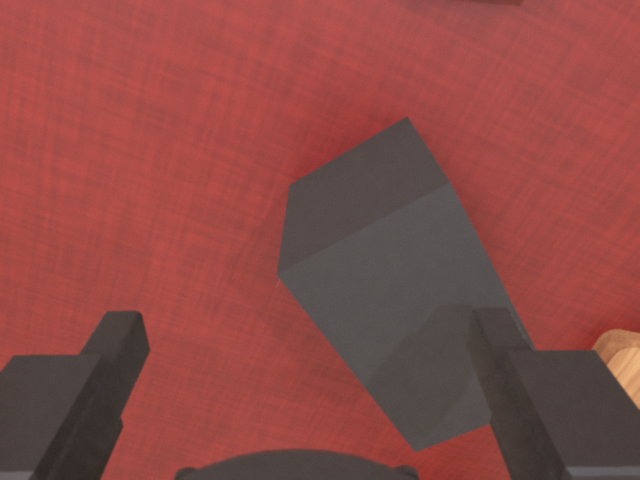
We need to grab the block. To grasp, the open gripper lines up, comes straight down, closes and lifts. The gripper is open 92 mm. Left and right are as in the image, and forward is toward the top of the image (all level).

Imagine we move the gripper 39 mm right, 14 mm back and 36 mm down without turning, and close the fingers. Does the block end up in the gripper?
Yes.

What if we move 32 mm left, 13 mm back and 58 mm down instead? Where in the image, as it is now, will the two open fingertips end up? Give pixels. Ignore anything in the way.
(120, 263) and (344, 261)

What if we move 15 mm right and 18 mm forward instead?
(192, 276) and (533, 273)

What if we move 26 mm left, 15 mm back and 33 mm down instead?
(111, 303) and (365, 301)

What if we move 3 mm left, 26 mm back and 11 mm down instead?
(161, 371) and (436, 369)

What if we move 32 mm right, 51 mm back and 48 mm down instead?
(279, 351) and (494, 350)

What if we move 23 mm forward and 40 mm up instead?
(59, 371) and (543, 366)
